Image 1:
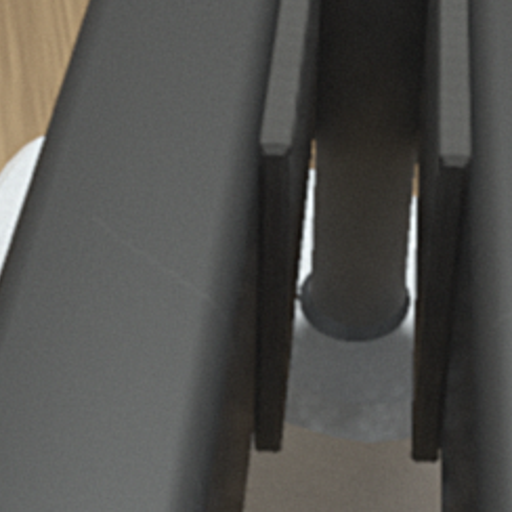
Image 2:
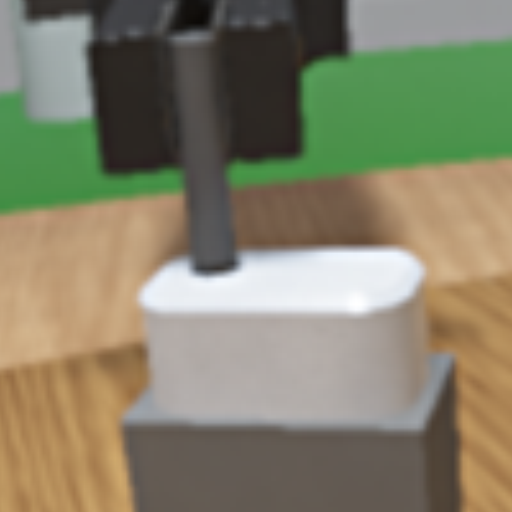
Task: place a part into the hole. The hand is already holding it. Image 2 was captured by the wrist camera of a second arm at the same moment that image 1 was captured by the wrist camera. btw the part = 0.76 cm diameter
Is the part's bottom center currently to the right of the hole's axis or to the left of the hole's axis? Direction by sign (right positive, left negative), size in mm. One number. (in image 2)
-0.2
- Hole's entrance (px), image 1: (354, 298)
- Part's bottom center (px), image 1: (357, 289)
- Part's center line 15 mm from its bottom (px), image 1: (365, 149)
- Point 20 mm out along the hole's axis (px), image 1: (366, 107)
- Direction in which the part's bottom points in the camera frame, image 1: [-0.04, 0.83, 0.56]
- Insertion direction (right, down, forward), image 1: [-0.05, 0.83, 0.55]
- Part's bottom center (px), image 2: (214, 260)
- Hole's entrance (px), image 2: (216, 269)
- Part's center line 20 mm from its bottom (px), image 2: (201, 143)
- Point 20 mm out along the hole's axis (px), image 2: (203, 152)
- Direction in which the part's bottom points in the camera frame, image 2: [0.07, 0.92, 0.39]
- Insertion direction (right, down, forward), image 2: [0.07, 0.91, 0.40]
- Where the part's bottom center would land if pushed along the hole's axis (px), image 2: (215, 268)
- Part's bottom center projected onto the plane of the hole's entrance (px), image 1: (357, 301)
